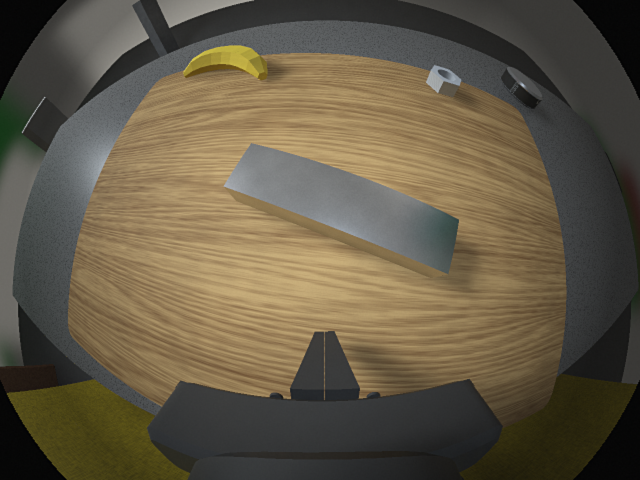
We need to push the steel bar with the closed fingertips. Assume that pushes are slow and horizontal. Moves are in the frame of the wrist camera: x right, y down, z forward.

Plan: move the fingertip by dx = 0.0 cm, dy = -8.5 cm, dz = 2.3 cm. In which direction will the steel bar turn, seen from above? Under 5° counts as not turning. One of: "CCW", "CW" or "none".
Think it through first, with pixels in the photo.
The push goes from [324, 336] to [324, 197].
In the photo, it goes mostly up.
The center of mass is at [341, 206].
The push's line passes left of the center of mass.
Pushing up, left of the center of mass, turns it clockwise.
Answer: CW

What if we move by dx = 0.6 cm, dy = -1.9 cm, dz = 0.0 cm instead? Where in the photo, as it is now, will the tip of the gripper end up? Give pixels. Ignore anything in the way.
[335, 306]

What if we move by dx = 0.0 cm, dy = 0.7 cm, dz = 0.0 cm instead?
[324, 346]

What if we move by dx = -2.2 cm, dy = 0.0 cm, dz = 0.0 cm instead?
[287, 335]

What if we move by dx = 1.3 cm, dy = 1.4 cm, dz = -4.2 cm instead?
[354, 398]

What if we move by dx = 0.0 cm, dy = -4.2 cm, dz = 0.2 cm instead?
[324, 266]

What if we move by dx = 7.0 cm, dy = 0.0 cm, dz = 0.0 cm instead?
[432, 327]
